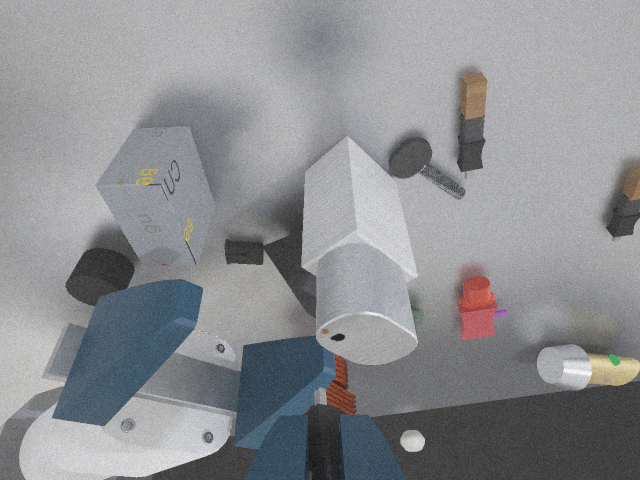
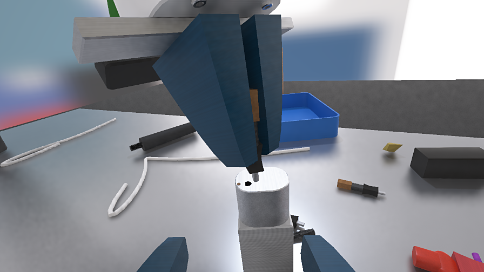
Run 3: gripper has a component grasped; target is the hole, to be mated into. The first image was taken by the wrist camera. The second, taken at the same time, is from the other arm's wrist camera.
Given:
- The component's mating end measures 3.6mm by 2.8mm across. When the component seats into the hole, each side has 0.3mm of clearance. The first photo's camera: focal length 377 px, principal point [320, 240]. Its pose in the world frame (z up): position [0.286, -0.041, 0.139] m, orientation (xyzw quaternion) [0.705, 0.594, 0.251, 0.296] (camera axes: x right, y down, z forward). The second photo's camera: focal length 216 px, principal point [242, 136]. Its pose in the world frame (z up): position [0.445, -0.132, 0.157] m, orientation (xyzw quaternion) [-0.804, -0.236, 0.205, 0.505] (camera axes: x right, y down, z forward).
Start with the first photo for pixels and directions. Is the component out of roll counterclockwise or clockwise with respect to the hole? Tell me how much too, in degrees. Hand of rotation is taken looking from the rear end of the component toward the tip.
Hard to tell from this view: probably between 9.0° clockwise and 28.0° counterclockwise. A closer look or another angle would help.
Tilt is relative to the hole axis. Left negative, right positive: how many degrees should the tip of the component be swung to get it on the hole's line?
4.2°
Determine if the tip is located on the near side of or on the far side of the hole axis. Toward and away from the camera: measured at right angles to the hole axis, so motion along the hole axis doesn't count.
Far side
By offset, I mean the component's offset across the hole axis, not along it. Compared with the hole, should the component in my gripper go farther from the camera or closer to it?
It should go closer to the camera.
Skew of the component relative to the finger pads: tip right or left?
Left
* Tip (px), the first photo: [319, 390]
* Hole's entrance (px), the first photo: [337, 337]
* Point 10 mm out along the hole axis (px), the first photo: [338, 370]
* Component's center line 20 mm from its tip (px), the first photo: [325, 466]
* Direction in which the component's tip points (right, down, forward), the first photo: [-0.07, -0.66, 0.75]
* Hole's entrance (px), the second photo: [247, 183]
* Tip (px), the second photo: [255, 180]
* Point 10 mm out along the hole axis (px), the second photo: [246, 168]
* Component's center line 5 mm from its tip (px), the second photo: [254, 171]
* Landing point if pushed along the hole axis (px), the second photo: [256, 197]
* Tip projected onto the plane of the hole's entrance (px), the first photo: [319, 356]
